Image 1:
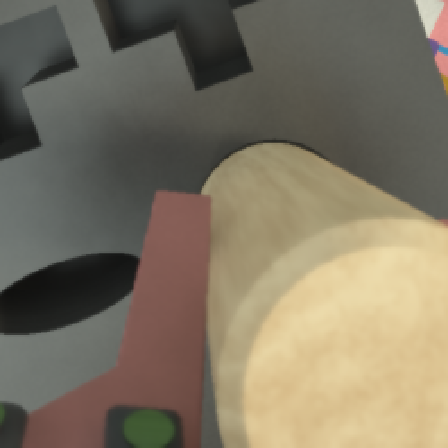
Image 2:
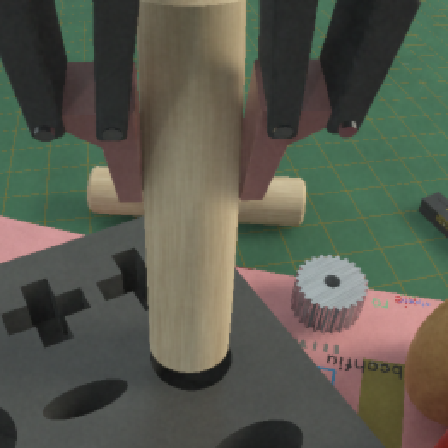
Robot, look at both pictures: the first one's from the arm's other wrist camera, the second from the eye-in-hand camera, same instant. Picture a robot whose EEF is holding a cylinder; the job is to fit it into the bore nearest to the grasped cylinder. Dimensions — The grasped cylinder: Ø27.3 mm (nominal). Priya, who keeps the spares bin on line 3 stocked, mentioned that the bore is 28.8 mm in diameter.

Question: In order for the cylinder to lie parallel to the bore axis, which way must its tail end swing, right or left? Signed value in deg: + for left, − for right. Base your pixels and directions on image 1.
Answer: +1
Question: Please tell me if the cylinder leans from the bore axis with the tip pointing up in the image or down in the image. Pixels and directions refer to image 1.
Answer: down
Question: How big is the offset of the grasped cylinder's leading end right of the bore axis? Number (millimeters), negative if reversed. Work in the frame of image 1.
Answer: -0.6
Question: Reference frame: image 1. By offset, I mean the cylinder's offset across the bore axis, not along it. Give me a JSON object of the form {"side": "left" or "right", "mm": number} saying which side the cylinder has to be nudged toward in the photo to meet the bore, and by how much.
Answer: {"side": "right", "mm": 0.6}
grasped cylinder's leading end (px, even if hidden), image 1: [272, 219]
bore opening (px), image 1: [274, 217]
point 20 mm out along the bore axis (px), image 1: [281, 248]
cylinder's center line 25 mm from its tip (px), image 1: [284, 238]
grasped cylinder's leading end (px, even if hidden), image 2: [189, 347]
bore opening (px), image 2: [191, 356]
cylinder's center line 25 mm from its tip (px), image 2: [190, 294]
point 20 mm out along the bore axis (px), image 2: [192, 322]
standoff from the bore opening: 4.7 mm
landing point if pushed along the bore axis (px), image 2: [189, 354]
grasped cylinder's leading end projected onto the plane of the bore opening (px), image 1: [270, 213]
